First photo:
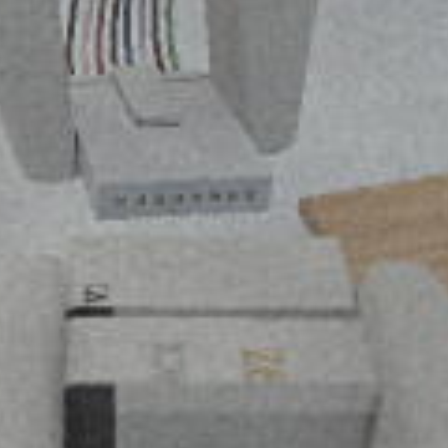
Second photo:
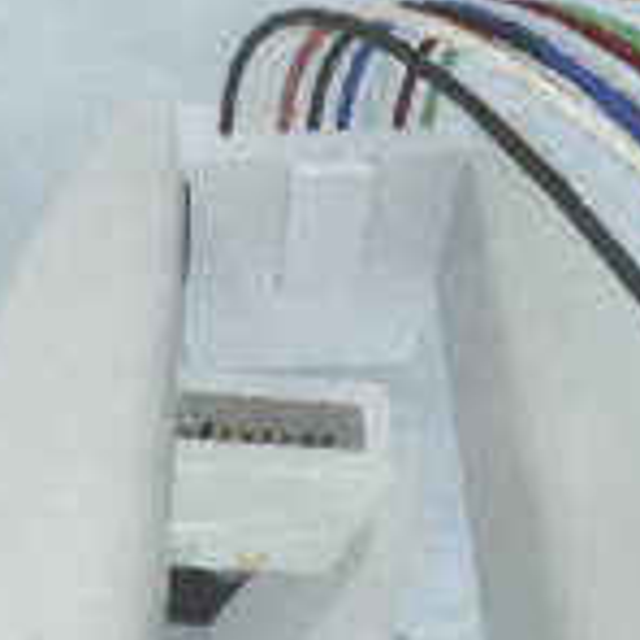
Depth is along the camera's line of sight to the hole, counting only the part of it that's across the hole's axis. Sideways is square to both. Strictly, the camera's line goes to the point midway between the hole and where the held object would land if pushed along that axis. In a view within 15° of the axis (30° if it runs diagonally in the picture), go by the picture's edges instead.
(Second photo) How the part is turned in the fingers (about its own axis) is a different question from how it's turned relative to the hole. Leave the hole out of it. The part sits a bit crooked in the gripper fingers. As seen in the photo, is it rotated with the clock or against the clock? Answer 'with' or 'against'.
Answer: against

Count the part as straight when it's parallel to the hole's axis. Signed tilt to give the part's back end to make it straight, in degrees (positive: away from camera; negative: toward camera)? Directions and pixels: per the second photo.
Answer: +4.6°

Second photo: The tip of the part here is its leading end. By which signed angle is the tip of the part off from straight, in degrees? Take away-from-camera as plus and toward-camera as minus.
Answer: +4.6°

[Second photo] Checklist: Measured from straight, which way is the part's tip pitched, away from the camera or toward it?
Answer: The tip is pitched 4.6° away from the camera.

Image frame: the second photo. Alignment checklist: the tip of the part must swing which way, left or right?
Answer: left

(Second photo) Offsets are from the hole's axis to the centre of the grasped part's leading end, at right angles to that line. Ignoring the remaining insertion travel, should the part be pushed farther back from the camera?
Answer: Yes.

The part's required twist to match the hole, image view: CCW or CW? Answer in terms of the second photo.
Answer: CW

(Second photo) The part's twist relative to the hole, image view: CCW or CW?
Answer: CCW
